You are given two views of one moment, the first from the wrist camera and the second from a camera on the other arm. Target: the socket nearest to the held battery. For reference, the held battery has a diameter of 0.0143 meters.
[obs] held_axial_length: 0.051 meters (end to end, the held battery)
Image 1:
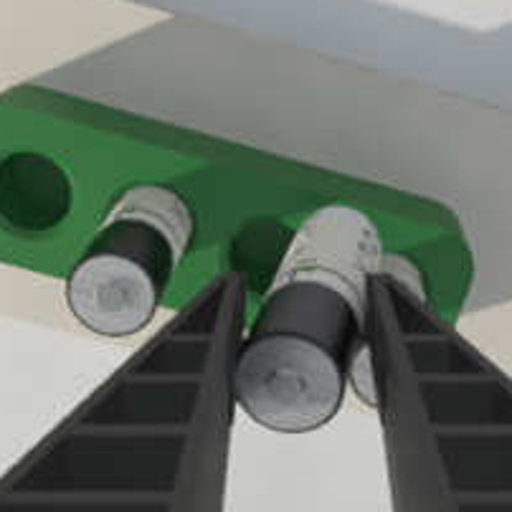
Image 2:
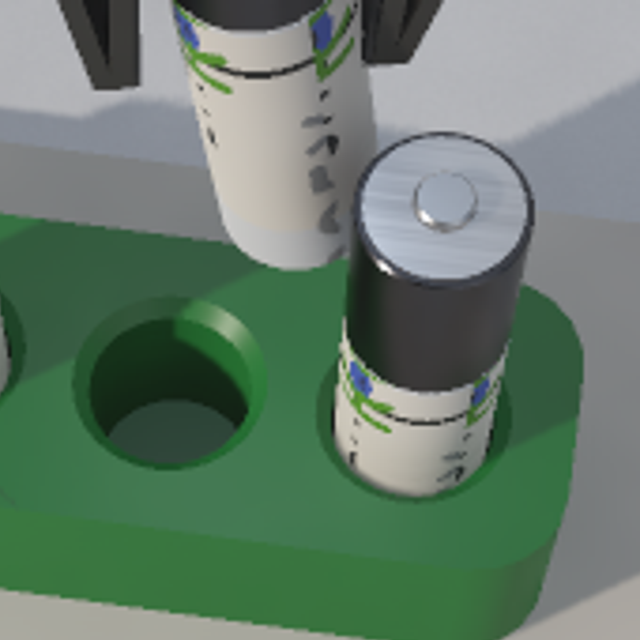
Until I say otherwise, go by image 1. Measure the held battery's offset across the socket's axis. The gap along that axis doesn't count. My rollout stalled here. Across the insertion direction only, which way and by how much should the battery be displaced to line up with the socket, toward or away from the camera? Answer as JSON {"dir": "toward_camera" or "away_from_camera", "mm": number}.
{"dir": "away_from_camera", "mm": 9.2}

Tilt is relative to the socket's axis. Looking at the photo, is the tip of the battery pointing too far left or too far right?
It's pointing too far right.

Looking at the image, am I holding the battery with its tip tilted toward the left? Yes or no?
No

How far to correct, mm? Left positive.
12.3 mm
